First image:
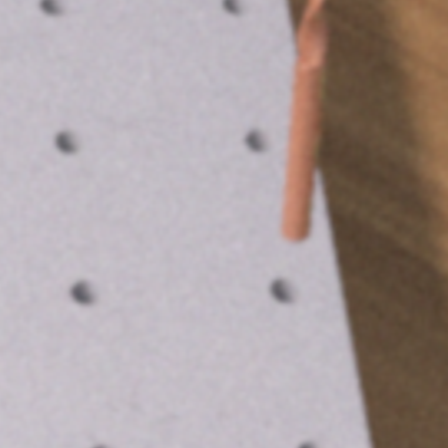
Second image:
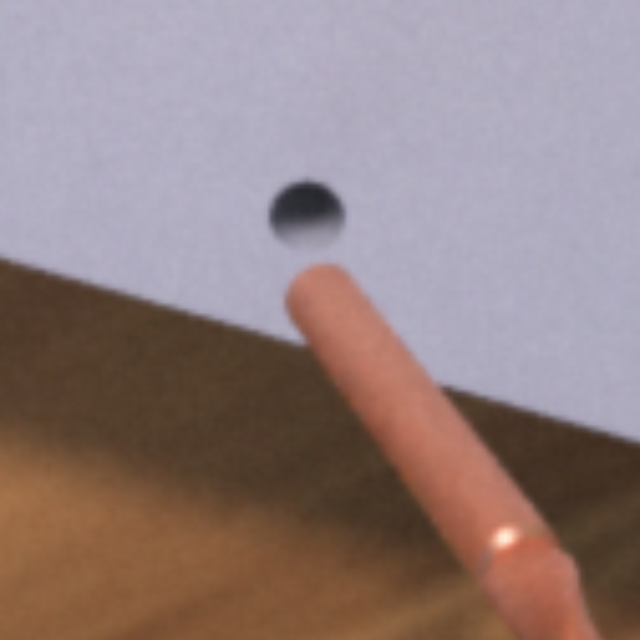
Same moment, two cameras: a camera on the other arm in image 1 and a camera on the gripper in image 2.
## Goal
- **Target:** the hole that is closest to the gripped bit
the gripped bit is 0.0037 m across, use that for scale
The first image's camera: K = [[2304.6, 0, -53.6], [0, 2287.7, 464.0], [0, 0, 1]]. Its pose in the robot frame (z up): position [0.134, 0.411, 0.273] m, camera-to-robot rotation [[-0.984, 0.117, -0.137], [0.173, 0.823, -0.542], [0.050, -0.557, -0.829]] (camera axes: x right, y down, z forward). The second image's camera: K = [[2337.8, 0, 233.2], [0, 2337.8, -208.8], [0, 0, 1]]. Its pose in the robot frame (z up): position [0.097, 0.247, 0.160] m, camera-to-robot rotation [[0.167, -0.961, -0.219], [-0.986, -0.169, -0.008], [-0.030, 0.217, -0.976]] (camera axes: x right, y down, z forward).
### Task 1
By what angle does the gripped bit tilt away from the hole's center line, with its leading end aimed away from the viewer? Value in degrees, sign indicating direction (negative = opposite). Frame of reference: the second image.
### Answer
-3.3

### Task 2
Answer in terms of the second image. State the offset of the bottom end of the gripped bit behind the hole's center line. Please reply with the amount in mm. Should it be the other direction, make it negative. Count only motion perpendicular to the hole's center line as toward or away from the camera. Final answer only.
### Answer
0

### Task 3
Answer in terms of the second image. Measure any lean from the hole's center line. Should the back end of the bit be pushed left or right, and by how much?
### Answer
Left, 19.3°

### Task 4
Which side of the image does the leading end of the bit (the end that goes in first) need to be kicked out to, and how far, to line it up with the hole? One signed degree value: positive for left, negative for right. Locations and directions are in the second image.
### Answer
-19.3°
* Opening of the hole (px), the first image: (285, 290)
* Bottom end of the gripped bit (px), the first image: (295, 235)
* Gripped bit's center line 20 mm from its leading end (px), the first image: (307, 94)
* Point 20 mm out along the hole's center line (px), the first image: (313, 190)
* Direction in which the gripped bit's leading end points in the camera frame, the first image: [0.02, 0.80, 0.60]
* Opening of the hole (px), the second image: (307, 217)
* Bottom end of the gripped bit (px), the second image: (318, 293)
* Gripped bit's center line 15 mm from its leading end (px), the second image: (432, 447)
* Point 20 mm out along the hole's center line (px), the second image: (307, 387)
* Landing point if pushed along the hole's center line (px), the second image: (317, 210)
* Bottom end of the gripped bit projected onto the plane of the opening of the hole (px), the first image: (280, 288)

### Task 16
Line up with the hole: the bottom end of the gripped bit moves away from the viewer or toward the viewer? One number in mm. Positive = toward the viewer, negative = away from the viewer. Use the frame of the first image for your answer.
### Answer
0
